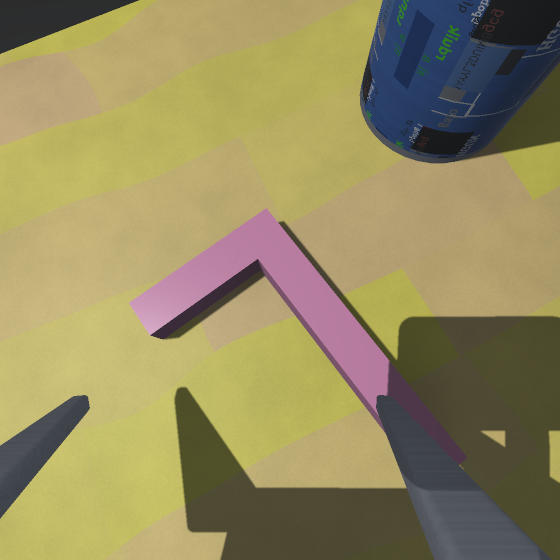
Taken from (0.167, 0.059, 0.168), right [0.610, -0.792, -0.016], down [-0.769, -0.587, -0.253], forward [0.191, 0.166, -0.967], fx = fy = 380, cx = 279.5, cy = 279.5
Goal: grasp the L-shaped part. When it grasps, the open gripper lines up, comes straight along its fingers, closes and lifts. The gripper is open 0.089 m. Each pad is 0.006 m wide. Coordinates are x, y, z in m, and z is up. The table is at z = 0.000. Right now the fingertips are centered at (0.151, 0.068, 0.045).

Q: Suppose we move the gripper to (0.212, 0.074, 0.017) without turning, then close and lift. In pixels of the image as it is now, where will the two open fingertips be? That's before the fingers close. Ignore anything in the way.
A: (214, 268) and (430, 267)

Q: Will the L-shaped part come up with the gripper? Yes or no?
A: No

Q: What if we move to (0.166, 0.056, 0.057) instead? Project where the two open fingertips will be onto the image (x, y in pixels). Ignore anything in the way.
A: (136, 389) and (454, 389)

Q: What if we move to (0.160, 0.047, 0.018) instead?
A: (181, 416) and (421, 416)

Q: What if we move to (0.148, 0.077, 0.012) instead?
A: (108, 389) and (333, 389)

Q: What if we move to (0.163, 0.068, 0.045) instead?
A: (114, 372) and (397, 371)
